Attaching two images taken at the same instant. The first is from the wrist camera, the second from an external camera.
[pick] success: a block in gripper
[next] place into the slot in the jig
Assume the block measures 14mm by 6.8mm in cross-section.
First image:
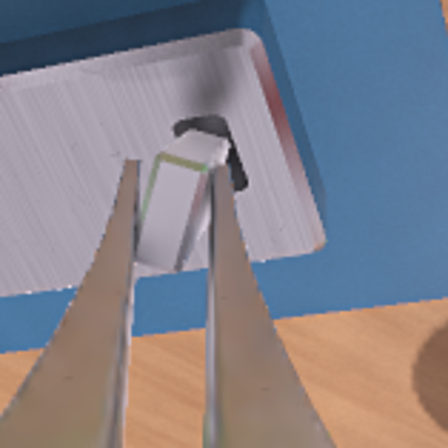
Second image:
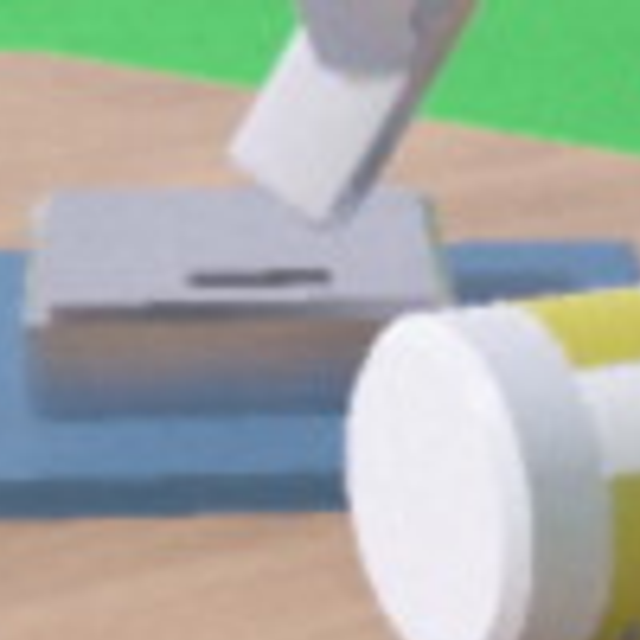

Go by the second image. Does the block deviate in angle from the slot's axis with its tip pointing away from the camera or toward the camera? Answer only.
Away

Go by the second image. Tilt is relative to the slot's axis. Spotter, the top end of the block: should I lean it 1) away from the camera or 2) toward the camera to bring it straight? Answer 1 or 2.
1

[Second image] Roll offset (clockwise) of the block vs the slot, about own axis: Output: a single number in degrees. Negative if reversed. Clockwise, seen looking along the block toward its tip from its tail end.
29

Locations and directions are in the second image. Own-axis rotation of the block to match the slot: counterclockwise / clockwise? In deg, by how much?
Counterclockwise, 29°

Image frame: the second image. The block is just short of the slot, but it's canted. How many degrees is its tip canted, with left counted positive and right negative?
+32°

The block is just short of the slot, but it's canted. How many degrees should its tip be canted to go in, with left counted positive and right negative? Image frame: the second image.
-32°

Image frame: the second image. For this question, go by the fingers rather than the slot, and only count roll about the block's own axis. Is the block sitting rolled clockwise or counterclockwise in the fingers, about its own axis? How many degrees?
Clockwise, 13°
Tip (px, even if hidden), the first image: (197, 178)
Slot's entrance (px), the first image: (211, 156)
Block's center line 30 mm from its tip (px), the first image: (172, 209)
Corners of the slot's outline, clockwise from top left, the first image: (169, 122), (223, 112), (251, 189), (199, 197)
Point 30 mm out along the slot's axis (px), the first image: (189, 294)
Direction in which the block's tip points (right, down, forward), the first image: [0.14, -0.09, 0.99]
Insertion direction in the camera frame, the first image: [0.14, -0.61, 0.78]
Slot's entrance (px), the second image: (260, 278)
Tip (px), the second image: (285, 195)
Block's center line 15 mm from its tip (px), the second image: (353, 79)
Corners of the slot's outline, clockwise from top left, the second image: (185, 271), (332, 269), (335, 285), (186, 288)
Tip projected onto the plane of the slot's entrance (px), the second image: (289, 277)
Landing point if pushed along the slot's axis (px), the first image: (203, 141)
